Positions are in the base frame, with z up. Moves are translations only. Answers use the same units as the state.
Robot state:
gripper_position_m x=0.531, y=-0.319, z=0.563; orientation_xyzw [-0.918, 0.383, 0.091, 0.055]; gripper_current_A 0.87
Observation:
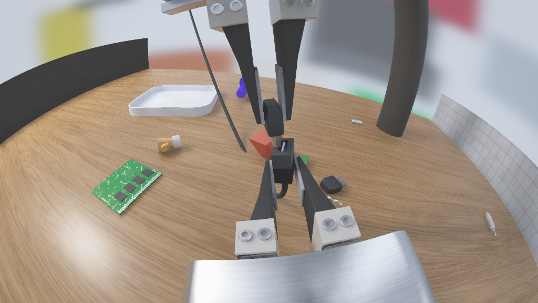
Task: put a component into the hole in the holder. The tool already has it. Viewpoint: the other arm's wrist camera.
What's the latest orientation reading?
[-0.918, 0.383, 0.091, 0.055]
